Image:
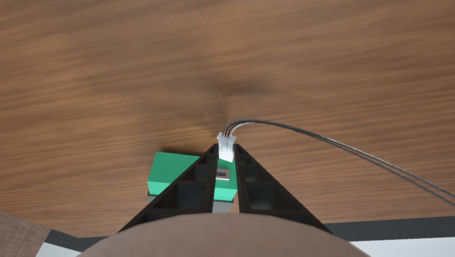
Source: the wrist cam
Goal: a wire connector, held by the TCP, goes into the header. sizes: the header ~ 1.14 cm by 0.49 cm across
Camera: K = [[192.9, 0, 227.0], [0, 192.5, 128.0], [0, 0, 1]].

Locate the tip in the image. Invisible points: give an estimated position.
[226, 158]
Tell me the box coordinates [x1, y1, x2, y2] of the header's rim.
[214, 170, 226, 176]
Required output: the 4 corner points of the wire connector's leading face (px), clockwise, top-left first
[221, 154], [233, 158], [231, 162], [218, 158]
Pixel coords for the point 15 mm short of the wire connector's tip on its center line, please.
[226, 146]
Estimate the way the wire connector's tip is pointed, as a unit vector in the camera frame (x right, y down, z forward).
[-0.01, 0.68, 0.74]
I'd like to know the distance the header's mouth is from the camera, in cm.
18.3 cm
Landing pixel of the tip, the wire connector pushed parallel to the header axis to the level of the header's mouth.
[220, 177]
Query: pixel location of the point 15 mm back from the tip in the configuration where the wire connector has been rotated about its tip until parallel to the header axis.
[230, 147]
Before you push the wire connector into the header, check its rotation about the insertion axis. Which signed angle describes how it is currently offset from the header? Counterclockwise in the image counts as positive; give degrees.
-21°
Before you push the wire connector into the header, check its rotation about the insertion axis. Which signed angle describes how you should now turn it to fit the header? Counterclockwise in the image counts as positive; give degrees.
+21°
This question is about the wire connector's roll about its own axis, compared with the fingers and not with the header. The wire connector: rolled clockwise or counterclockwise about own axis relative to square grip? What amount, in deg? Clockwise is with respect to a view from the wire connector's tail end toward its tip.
21° clockwise
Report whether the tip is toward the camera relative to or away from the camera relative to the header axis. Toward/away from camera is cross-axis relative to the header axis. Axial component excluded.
Toward
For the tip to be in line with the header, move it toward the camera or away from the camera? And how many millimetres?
3.6 mm away
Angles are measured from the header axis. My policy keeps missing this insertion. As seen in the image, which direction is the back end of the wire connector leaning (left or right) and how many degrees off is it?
Left, 10 degrees
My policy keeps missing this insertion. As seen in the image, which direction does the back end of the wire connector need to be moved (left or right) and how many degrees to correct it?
Right, 10 degrees
